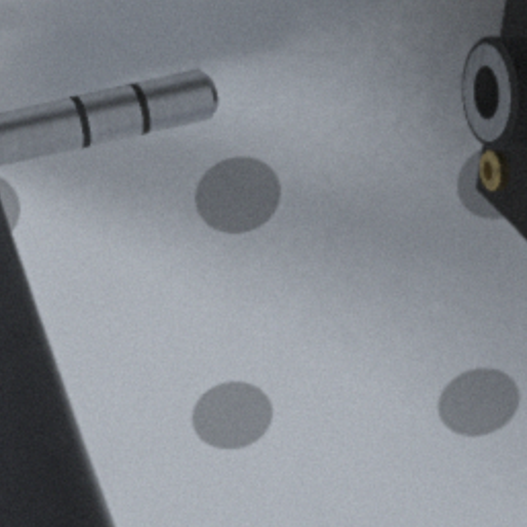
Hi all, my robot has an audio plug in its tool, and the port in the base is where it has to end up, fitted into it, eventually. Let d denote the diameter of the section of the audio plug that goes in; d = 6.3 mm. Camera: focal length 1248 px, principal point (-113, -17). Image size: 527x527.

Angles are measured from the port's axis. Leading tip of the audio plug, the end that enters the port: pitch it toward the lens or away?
Toward the lens
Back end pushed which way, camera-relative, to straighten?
Away from the camera.
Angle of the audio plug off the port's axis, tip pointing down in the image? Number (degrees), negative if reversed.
-12.1
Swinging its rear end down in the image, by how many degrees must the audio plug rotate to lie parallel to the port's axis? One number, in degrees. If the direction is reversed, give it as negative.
-12.1
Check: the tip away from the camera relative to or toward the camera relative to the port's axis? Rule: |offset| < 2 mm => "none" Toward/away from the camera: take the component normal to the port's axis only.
none
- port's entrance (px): (486, 92)
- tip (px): (210, 92)
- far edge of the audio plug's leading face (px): (204, 92)
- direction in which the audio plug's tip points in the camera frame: [0.97, -0.20, 0.11]
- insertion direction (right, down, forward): [1.00, 0.00, 0.00]
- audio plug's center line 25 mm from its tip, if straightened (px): (7, 92)
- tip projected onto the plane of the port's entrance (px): (486, 92)
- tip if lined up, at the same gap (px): (210, 92)
